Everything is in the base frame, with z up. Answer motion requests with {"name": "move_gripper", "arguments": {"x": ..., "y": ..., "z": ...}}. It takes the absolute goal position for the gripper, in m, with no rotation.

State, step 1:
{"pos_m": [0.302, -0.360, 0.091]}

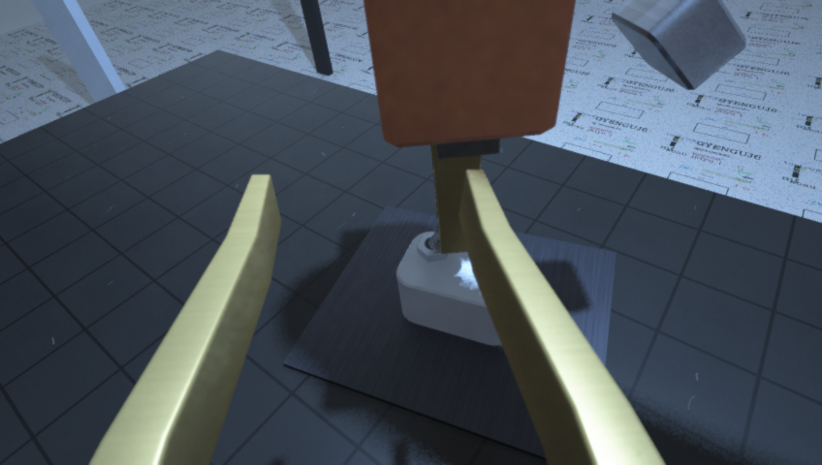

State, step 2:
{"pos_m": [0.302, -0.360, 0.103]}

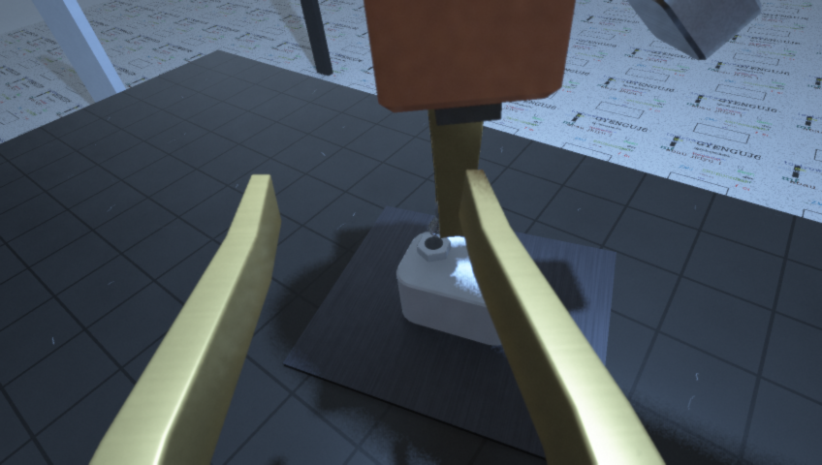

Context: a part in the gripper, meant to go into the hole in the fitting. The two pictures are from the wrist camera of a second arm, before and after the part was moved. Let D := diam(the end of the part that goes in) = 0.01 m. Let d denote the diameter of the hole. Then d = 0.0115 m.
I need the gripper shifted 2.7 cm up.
{"name": "move_gripper", "arguments": {"x": 0.302, "y": -0.360, "z": 0.130}}
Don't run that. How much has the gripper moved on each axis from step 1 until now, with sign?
[0.000, 0.000, 0.012]
